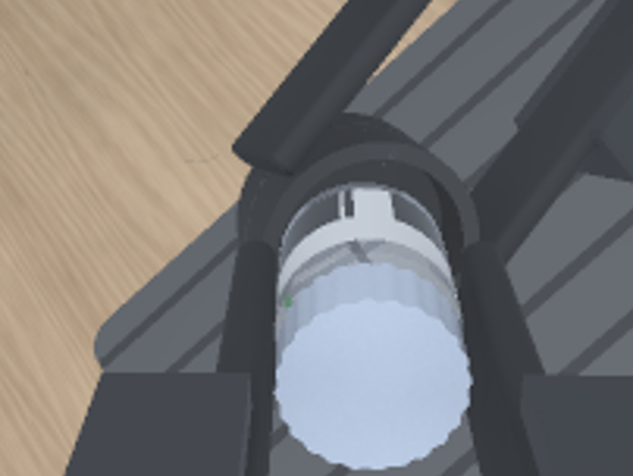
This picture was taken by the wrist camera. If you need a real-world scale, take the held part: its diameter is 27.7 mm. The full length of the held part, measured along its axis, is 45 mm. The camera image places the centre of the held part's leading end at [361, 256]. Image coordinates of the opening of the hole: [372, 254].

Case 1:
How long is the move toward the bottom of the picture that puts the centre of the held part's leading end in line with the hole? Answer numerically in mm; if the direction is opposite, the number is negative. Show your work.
Leading end at [361, 256], hole at [372, 254]
Gap along the axis ≈ 10.4 mm
Pushed straight in, it lands at [344, 236]
Its miss has a component of 19.7 px toward the top of the picture
Scale that way ≈ 5.25 px/mm
Offset = 19.7 / 5.25 = 3.8 mm
Answer: 3.8

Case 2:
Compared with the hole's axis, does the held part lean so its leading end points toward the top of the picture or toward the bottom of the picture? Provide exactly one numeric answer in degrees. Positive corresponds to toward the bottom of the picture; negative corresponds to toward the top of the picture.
-2

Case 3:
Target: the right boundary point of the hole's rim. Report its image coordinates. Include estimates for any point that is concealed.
[463, 246]

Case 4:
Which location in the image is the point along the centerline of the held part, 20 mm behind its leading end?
[365, 306]

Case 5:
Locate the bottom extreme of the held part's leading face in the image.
[360, 318]

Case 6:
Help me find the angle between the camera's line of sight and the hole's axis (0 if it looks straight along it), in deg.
27°

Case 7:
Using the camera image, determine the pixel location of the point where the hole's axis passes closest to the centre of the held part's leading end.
[390, 274]
